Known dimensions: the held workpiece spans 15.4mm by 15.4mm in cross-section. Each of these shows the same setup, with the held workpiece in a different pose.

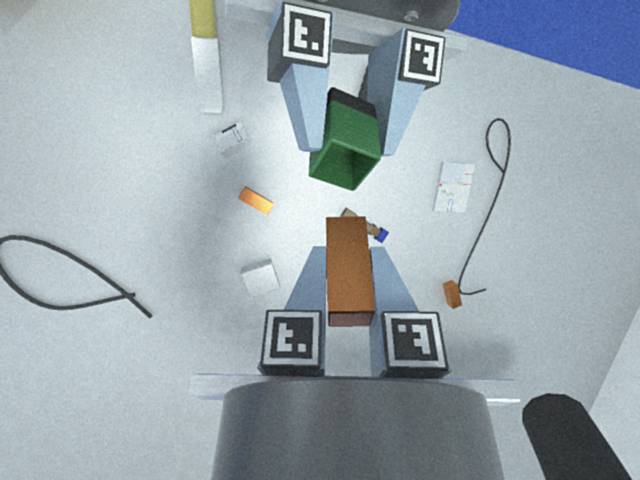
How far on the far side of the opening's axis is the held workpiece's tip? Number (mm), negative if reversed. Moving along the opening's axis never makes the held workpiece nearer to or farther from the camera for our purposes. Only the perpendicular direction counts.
16
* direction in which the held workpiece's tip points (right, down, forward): [-0.01, -0.85, 0.52]

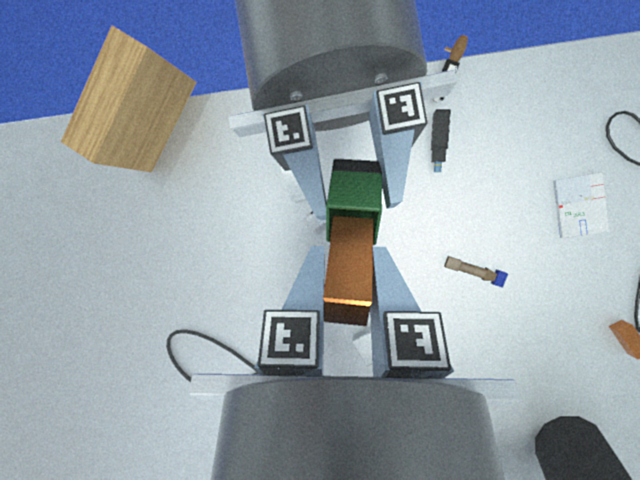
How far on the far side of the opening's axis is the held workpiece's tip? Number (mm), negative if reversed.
1
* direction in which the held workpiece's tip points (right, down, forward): [0.12, -0.74, 0.66]

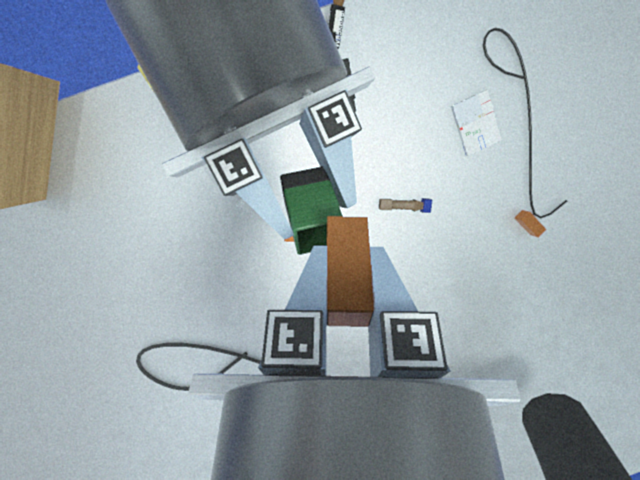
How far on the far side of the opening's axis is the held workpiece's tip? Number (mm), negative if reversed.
-10
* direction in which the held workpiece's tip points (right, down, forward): [0.02, -0.84, 0.54]
